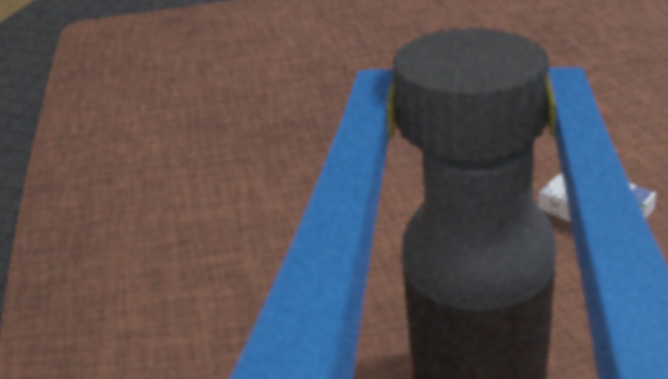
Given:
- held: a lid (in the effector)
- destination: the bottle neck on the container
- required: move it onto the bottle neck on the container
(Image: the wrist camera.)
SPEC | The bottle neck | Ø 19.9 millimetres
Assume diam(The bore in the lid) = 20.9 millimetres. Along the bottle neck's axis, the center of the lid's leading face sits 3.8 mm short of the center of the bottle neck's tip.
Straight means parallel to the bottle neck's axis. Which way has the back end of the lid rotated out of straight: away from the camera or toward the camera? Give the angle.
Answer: Away from the camera, 2°

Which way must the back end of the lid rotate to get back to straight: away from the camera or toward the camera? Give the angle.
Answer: Toward the camera, 2°

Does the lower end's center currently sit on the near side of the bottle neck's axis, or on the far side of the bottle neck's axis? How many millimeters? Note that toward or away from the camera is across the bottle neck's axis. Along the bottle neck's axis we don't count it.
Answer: far side, 1 mm

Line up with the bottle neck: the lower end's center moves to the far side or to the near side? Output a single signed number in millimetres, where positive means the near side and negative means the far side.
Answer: 1
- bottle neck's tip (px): (477, 140)
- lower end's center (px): (471, 120)
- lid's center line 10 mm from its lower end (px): (470, 68)
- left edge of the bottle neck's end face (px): (421, 140)
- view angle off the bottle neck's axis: 57 deg
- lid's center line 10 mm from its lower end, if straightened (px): (470, 69)
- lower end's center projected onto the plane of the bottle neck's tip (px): (471, 138)
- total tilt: 2 deg
